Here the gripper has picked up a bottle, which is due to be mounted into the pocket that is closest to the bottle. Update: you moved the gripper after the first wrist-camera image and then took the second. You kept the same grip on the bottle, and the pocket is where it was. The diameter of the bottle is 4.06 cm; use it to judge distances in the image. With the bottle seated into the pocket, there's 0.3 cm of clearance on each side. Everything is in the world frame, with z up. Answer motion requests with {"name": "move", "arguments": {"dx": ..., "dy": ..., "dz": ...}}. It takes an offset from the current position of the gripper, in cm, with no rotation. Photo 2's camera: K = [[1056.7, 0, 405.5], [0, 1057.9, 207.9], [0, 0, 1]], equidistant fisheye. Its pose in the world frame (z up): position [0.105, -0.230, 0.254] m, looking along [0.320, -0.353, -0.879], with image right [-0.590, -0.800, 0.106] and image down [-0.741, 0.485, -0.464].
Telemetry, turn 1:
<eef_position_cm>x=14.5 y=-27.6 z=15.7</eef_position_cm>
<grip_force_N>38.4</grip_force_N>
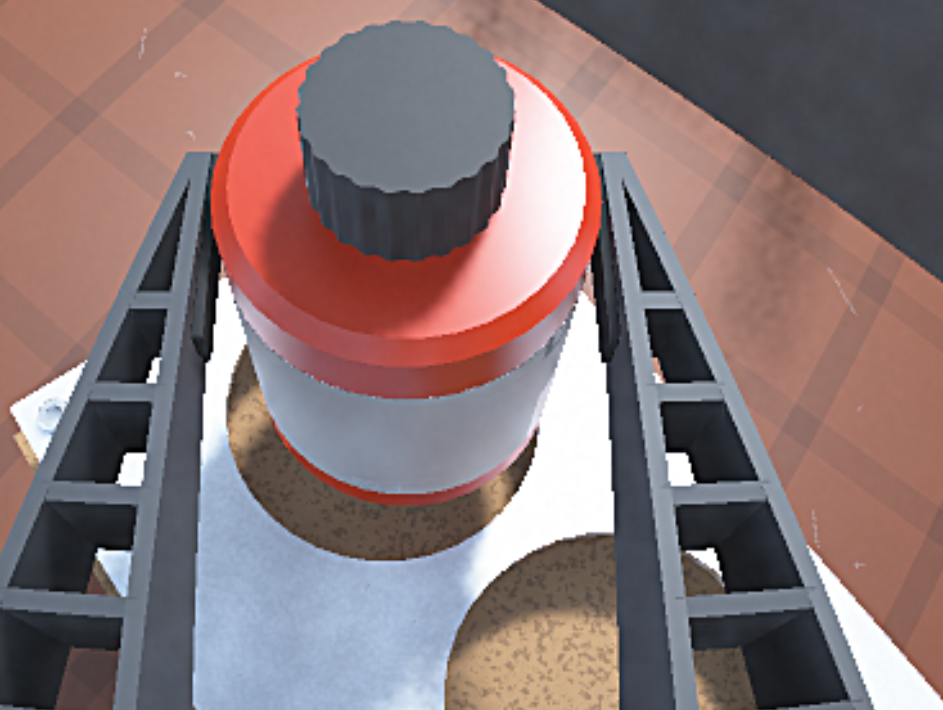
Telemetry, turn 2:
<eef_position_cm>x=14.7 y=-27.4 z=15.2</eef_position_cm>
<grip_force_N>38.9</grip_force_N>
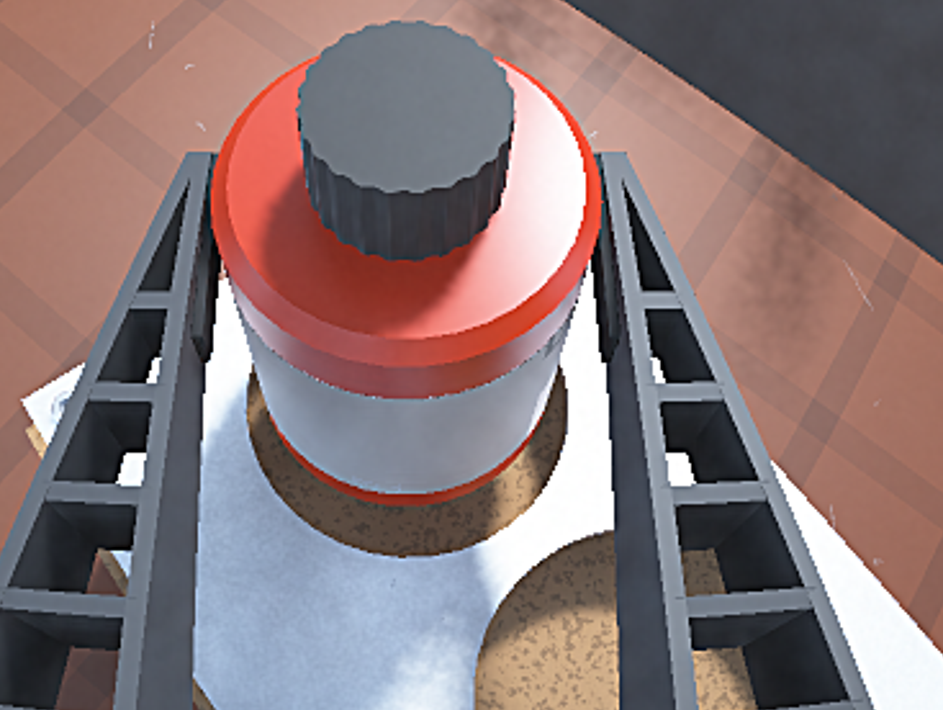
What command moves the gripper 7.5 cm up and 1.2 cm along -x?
{"name": "move", "arguments": {"dx": -1.2, "dy": 0.0, "dz": 7.5}}

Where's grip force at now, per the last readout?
38.9 N

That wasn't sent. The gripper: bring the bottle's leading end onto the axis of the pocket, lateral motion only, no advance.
{"name": "move", "arguments": {"dx": -0.3, "dy": 0.2, "dz": 0.0}}
